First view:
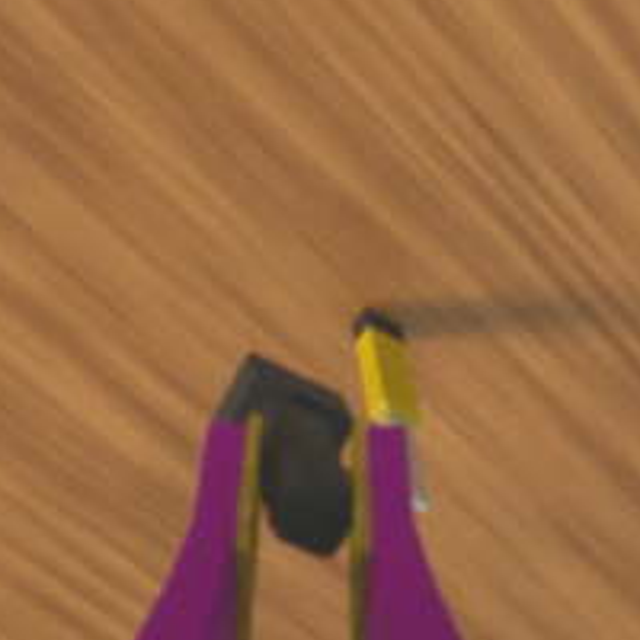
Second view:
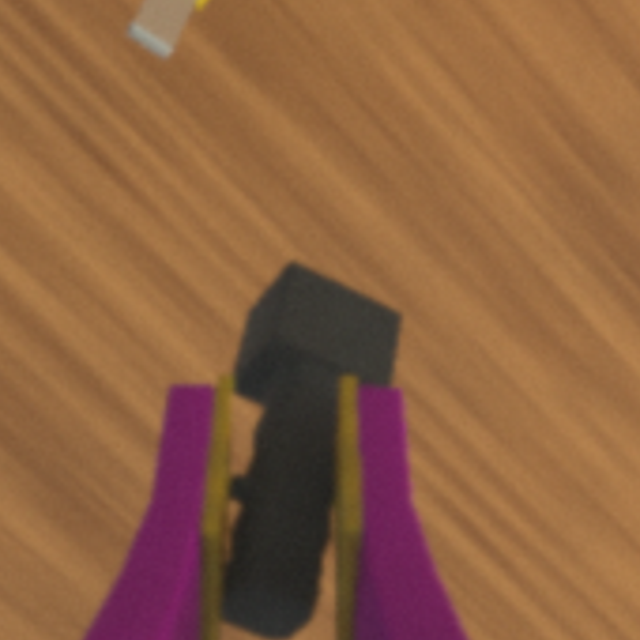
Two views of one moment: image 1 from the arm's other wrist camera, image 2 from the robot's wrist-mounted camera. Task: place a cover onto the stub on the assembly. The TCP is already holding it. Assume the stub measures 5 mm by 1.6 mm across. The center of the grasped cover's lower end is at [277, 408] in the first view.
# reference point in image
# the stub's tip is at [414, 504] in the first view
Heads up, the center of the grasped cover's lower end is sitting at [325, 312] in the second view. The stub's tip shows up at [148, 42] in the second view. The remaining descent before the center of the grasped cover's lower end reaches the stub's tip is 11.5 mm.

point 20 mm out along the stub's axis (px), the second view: [109, 116]
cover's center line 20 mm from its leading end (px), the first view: [297, 462]
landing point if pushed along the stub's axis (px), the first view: [274, 360]

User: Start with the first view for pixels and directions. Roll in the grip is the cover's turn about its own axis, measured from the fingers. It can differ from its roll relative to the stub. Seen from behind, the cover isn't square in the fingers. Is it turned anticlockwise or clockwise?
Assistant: clockwise

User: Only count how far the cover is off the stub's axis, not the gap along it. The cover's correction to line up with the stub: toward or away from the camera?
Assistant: Away

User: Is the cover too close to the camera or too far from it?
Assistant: Too close

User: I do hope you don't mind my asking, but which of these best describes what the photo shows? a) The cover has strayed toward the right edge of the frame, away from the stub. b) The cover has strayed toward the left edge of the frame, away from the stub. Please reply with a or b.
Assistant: b

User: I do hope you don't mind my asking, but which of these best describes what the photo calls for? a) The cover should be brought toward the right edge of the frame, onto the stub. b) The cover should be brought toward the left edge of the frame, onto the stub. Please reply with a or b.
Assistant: a
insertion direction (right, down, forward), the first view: [-0.16, -0.39, 0.91]

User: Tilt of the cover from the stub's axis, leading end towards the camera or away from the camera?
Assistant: away

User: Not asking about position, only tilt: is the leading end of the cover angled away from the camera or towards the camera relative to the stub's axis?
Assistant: away
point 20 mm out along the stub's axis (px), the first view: [435, 600]

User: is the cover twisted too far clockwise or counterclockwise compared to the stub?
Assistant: counterclockwise

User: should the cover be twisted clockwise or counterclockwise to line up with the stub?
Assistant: clockwise
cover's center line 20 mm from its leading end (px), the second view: [294, 465]
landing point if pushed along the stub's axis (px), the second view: [332, 259]

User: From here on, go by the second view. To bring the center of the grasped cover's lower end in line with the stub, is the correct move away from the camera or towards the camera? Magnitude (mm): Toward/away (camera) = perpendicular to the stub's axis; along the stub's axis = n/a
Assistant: 19.4 mm towards
